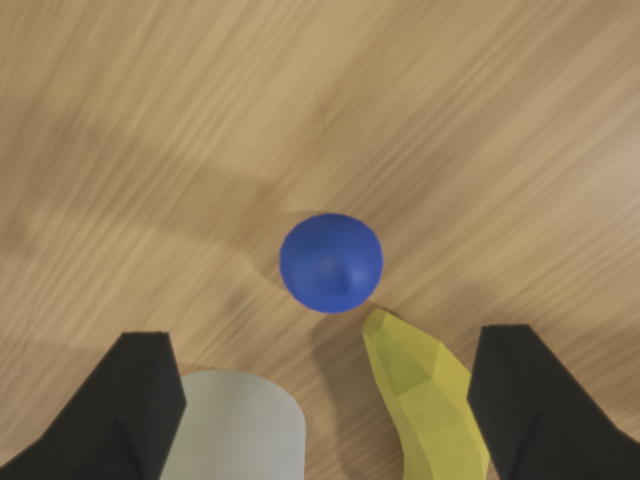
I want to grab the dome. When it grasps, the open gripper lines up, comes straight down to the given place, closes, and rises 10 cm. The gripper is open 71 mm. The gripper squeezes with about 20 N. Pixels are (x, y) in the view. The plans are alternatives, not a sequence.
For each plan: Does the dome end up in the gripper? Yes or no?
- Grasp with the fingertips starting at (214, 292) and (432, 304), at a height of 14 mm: No
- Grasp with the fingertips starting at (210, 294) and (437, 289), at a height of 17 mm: No
